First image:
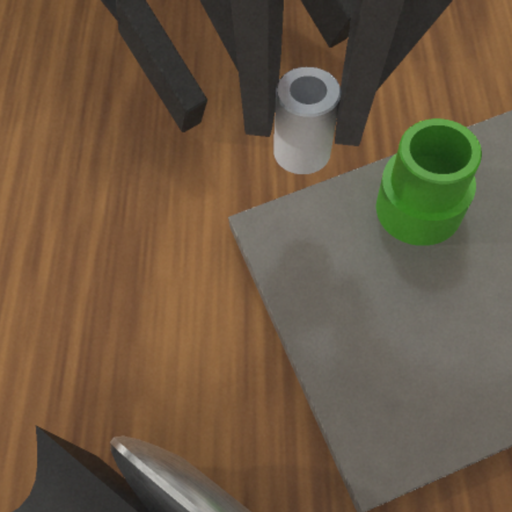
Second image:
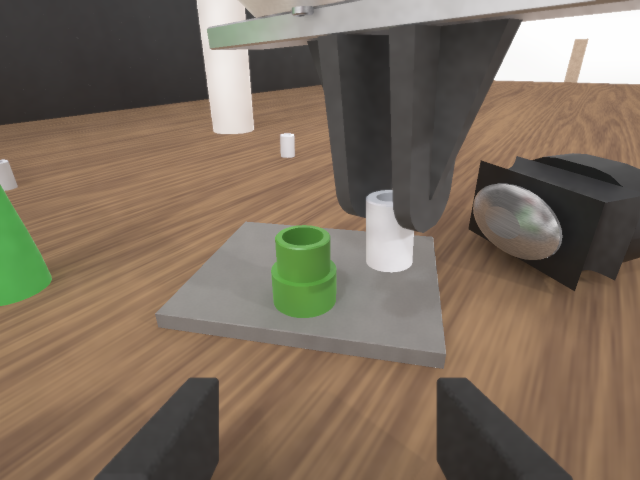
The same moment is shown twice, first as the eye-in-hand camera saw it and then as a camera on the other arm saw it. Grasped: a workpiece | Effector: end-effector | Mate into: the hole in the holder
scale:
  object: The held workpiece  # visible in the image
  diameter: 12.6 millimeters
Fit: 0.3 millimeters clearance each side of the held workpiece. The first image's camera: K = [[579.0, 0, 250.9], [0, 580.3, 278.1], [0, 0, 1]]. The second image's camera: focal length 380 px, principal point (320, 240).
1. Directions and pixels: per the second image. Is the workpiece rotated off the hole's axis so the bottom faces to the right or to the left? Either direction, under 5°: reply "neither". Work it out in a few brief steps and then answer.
Bottom at (388, 260)
10 mm back along its center line: (389, 227)
If it were straight, that would be at (391, 227)
The difference has a component of 1.7 px to the left
At about 3.81 px/mm, that's 1.7 / 3.81 = 0.4 mm
Its tail end leans asin(0.4 / 10) = 2° that way, so its bottom points to the right
So: neither
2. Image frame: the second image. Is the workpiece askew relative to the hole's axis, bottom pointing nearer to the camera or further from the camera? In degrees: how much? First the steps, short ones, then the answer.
If it were straight, the workpiece would be seen about 61° from end-on
It's seen about 62° from end-on
Its tail end leans 62 - 61 = 1° further from the camera, so its bottom points nearer to the camera
So: nearer, 1°
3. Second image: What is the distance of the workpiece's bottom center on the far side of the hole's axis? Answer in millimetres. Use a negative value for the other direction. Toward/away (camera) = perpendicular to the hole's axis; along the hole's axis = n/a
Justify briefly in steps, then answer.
The second image: bottom at (388, 260), hole at (302, 235)
The first image: bottom at (302, 150), hole at (440, 149)
Let g be the gap along the axis, d the offset away from the second image's camera, and s the offset to the right in the second image
s ≈ 25.6 mm
In the second image it looks -7.7 mm out along the axis: 0.9 g + 0.43 d - 0.05 s = -7.7
In the first image it looks -27.9 mm across the axis (right is positive): 0.81 d - 0.59 s = -27.9
Solving: g = 0.4 mm, d = -15.8 mm
So: -15.8
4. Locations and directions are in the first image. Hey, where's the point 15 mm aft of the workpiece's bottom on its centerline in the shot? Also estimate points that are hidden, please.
(307, 102)
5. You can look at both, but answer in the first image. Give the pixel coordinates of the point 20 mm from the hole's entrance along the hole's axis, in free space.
(465, 81)
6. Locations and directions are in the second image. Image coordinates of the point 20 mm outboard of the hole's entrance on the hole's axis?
(300, 174)
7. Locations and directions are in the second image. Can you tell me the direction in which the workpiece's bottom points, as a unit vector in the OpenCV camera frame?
[0.05, 0.91, 0.42]
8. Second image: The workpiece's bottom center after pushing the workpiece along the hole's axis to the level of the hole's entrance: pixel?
(388, 262)
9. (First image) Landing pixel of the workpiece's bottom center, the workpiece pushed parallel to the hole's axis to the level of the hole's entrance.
(302, 152)
